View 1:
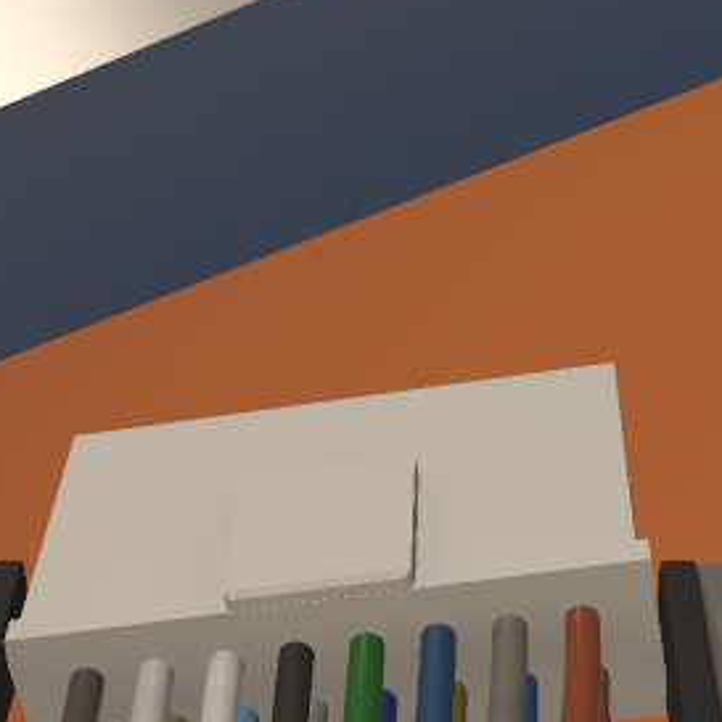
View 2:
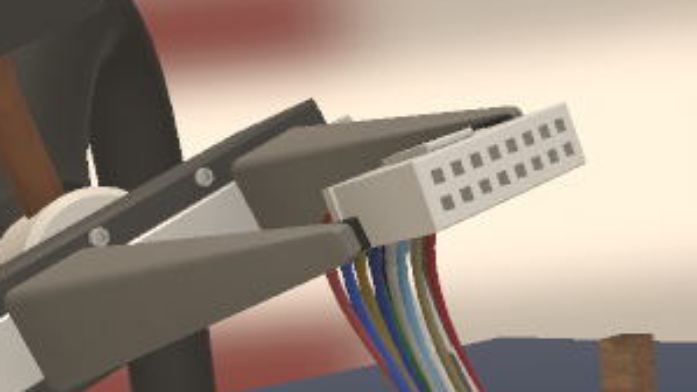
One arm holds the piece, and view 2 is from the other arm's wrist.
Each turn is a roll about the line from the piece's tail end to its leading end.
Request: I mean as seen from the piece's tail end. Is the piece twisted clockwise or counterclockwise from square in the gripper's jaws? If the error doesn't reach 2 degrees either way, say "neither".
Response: counterclockwise
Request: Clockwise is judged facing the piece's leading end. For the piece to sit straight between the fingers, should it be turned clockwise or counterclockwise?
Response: counterclockwise
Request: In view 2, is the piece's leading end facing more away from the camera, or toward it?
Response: toward
